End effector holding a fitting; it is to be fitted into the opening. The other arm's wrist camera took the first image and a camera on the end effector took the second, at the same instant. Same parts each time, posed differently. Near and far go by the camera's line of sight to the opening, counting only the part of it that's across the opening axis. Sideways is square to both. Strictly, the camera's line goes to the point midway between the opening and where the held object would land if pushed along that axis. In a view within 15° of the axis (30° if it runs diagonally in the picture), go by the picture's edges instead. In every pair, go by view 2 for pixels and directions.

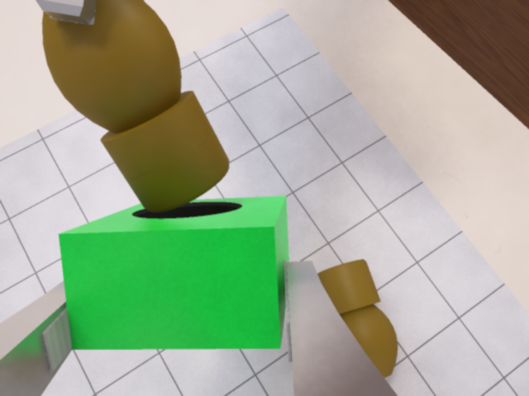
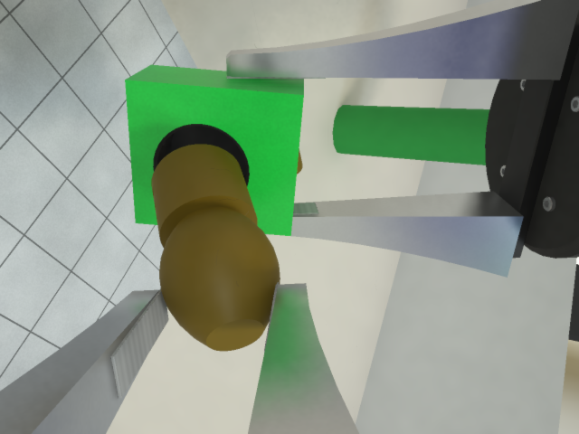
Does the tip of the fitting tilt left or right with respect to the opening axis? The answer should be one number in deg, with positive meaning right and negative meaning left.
-27
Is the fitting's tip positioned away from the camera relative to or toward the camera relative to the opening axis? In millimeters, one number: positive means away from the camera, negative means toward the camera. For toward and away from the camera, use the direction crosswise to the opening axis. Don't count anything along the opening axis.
-0.4
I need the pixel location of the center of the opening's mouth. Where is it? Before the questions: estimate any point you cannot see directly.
x=201, y=171
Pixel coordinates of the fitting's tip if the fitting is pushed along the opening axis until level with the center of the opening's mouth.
x=201, y=169

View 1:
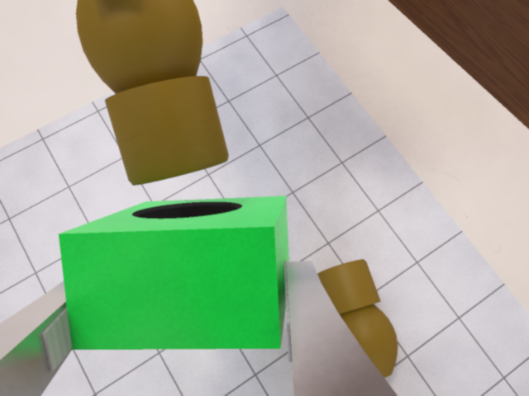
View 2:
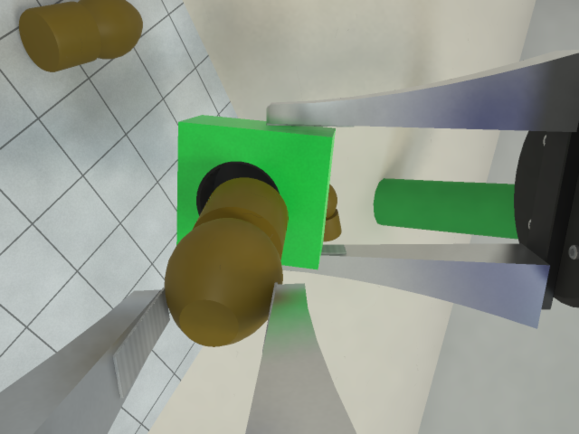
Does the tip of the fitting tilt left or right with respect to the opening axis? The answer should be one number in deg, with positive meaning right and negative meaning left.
-2
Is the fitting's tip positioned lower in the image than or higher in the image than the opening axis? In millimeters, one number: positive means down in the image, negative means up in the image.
+0.1
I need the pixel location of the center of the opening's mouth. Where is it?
x=238, y=204
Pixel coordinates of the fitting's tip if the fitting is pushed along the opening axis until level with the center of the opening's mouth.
x=254, y=205
